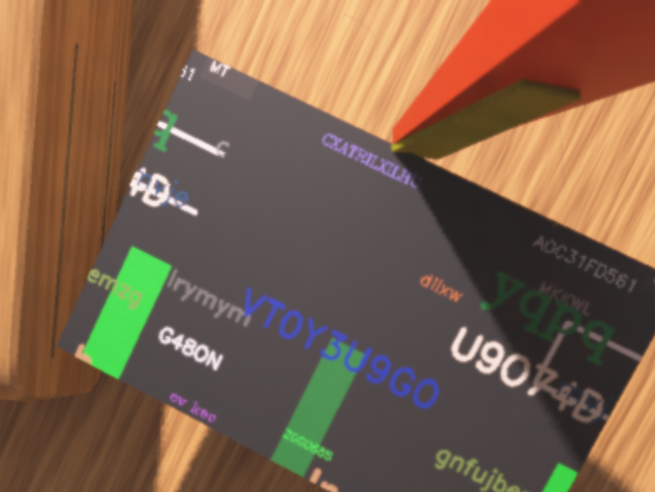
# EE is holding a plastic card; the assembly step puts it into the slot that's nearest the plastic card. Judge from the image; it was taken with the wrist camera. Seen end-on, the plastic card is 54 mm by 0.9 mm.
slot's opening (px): (64, 203)
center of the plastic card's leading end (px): (123, 201)
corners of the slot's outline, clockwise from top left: (74, 46), (78, 49), (54, 352), (51, 352)
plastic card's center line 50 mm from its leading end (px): (390, 335)
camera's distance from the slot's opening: 13.9 cm
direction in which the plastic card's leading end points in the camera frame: [-0.88, -0.46, 0.09]
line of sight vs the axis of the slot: 66°
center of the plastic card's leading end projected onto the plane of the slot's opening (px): (52, 194)
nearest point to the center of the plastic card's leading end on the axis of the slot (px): (133, 209)

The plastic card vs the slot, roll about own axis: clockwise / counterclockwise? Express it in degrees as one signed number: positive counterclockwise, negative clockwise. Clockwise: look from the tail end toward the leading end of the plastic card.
-1

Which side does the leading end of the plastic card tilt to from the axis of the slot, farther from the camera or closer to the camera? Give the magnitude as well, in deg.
farther, 6°

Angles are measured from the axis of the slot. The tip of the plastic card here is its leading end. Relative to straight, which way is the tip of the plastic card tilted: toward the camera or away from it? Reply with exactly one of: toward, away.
away

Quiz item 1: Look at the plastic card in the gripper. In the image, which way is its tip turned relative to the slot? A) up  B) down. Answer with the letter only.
A

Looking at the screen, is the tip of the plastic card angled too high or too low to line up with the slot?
Too high

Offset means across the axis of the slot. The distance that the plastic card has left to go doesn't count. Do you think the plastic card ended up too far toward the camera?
Yes
